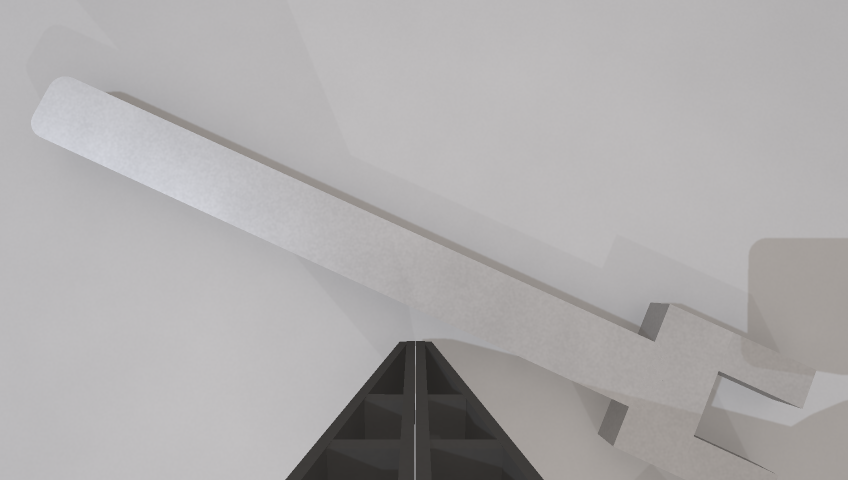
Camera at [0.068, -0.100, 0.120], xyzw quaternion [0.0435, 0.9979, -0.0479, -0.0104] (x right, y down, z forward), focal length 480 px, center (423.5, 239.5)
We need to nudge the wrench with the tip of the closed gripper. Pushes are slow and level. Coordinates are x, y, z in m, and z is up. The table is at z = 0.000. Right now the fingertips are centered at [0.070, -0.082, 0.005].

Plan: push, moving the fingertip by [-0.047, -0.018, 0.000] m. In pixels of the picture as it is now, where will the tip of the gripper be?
[603, 273]

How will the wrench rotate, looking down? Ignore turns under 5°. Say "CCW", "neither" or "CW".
CCW

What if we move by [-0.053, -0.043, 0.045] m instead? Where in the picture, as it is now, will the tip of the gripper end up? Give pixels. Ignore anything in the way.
[734, 93]

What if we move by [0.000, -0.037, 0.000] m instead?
[402, 211]
